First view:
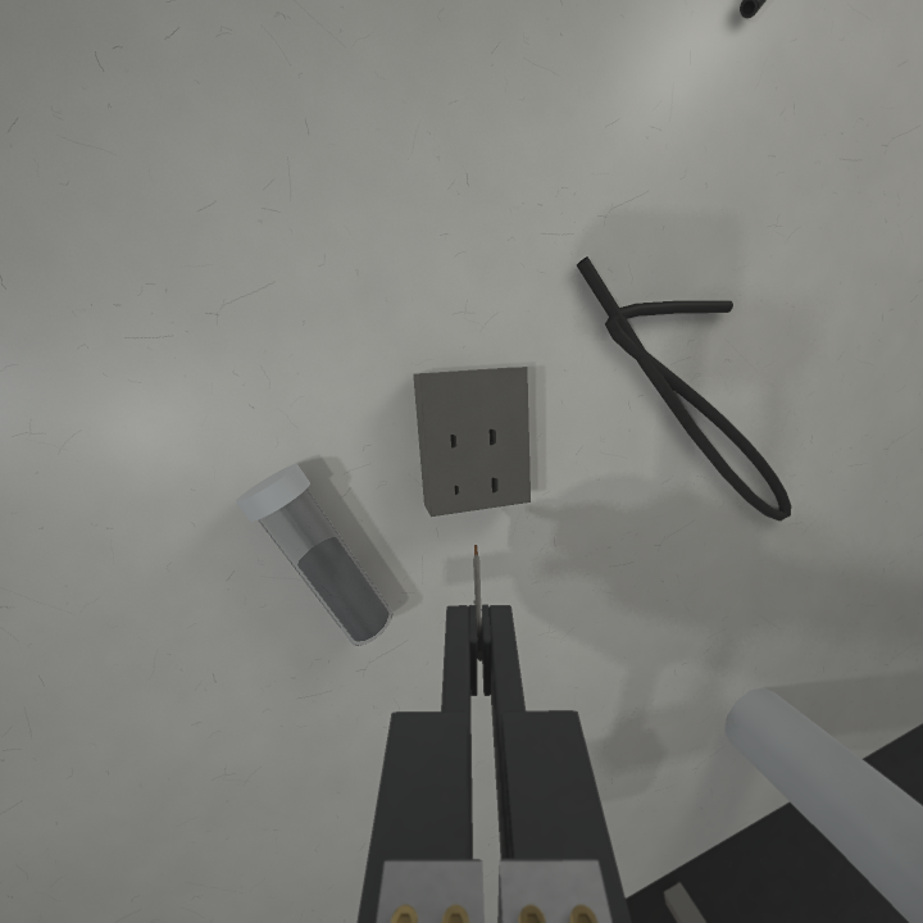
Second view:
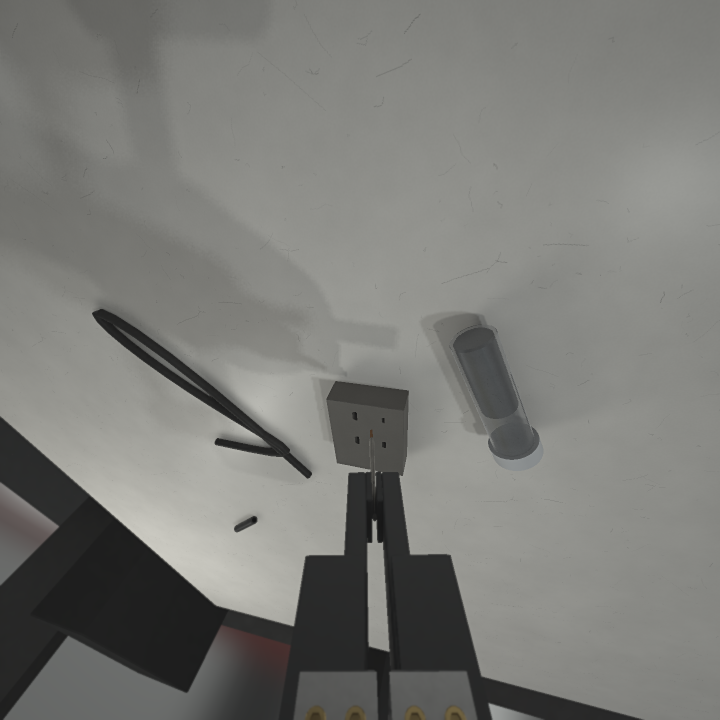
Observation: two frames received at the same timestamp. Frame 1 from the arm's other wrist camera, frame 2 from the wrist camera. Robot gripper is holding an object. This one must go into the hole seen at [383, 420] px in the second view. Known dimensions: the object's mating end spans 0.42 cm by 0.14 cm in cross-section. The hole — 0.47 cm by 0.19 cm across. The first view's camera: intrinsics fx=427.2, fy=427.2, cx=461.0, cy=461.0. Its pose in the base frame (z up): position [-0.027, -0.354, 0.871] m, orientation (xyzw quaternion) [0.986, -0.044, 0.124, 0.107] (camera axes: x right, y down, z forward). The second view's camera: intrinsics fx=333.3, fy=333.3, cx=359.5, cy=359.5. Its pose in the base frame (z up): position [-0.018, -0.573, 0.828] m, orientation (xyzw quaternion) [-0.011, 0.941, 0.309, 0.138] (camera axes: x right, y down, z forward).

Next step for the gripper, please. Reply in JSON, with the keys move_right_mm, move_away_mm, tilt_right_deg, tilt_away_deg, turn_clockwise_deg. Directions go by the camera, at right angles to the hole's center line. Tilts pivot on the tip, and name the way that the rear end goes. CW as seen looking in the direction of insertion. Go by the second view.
{"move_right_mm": 4.7, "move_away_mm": 18.1, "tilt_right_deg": -12, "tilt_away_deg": 15, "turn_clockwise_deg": -1}
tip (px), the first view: (475, 548)
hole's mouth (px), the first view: (456, 490)
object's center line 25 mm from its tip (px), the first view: (477, 587)
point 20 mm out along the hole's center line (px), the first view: (468, 502)
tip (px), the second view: (371, 432)
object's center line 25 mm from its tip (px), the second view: (372, 463)
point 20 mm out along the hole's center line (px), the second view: (376, 444)
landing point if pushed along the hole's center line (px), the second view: (381, 399)
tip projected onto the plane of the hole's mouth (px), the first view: (460, 526)
